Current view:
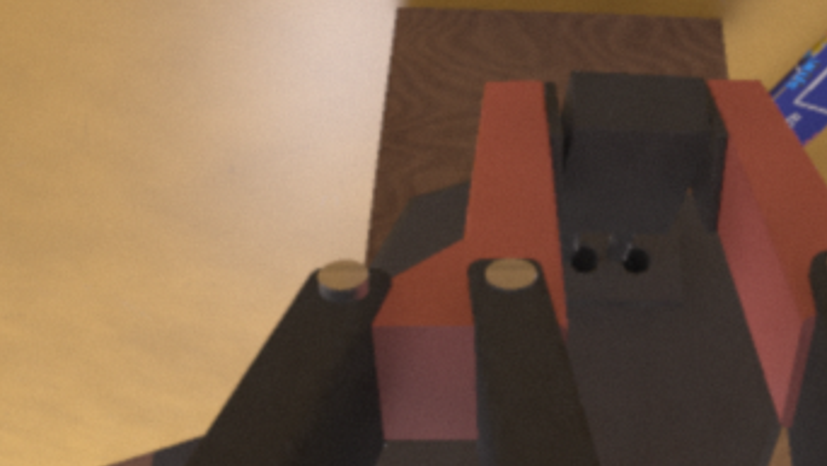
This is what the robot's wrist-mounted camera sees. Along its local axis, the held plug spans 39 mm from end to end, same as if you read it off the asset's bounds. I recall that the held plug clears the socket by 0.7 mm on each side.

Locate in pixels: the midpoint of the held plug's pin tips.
(590, 252)
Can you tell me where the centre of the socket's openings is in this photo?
(610, 258)
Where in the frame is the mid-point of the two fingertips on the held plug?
(623, 129)
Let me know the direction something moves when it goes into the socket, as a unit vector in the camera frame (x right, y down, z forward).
[-0.01, 0.57, 0.82]
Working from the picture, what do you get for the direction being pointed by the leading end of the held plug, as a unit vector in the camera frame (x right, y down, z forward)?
[-0.09, 0.58, 0.81]
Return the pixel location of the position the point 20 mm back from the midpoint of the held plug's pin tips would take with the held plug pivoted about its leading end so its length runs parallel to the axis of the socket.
(602, 184)
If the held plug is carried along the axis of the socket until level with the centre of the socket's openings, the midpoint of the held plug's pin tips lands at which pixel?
(589, 257)
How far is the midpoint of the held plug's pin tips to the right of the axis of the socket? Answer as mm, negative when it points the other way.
-3.2
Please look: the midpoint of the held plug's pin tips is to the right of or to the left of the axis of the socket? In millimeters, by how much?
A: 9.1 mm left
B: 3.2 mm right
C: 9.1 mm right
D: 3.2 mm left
D
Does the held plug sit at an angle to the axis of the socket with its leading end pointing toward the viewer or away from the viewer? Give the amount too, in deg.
2° toward
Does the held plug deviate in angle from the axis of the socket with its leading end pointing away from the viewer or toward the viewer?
Toward
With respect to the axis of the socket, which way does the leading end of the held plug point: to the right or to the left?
Left
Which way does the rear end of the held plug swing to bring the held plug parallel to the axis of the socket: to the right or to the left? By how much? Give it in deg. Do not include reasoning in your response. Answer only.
5° left
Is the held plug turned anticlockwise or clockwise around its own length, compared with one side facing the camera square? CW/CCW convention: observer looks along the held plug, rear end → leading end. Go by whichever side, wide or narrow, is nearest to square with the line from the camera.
Anticlockwise
